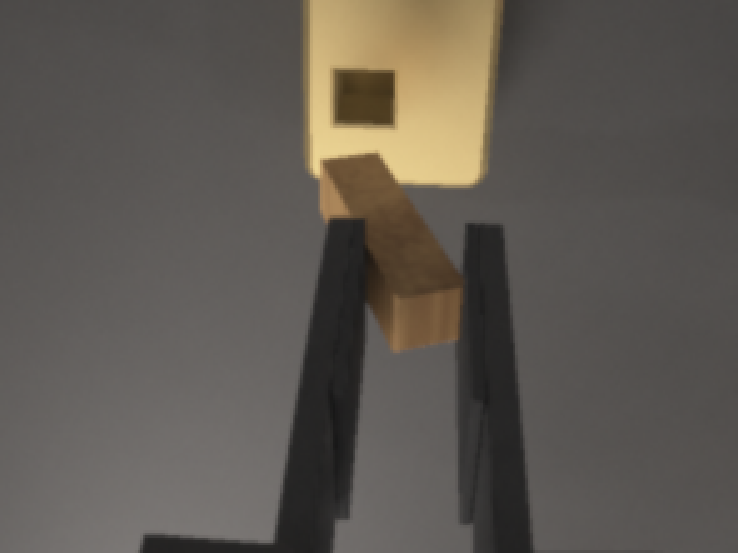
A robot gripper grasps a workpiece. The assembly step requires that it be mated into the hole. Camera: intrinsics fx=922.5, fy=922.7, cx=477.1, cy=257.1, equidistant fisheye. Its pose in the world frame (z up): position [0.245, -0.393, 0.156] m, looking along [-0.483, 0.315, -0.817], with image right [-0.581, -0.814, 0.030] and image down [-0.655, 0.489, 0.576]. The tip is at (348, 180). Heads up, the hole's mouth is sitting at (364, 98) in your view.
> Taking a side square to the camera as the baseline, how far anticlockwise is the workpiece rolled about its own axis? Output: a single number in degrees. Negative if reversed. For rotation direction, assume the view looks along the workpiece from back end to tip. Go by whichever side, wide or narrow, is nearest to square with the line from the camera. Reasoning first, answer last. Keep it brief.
Across its tip, its midline runs from (322, 183) to (373, 176)
Square to the camera, that would run from (325, 193) to (370, 166)
So it's rolled about 26° clockwise
So: -26
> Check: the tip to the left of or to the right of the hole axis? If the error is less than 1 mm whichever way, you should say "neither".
neither
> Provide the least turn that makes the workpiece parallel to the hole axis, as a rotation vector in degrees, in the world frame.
[-17, 13, 0]
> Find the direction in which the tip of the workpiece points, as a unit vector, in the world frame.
[0.21, 0.29, -0.93]
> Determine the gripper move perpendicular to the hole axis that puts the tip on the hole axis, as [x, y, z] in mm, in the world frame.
[4.9, -5.9, 0.0]
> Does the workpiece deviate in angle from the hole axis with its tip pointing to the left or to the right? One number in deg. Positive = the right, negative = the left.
-21
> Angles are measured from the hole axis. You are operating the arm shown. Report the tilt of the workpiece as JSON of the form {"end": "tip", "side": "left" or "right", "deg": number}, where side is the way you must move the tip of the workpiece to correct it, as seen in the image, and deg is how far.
{"end": "tip", "side": "right", "deg": 21}
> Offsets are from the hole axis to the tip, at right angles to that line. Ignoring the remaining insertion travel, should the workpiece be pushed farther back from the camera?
No.
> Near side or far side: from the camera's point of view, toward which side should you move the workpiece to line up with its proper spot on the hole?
Near side
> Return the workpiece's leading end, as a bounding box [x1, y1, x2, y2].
[322, 153, 373, 206]
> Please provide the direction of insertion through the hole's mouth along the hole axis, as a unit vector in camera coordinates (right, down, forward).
[-0.03, -0.58, 0.82]
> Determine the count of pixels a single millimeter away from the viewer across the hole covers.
4.7
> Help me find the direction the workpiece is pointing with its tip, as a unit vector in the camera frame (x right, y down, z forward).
[-0.39, -0.54, 0.75]
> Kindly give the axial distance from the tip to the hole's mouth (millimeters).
18.4
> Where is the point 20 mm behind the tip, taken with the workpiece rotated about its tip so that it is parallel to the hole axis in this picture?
(337, 243)
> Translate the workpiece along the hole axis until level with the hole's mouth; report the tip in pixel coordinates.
(356, 132)
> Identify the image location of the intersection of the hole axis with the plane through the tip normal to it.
(356, 143)
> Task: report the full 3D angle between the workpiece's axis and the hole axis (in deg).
21
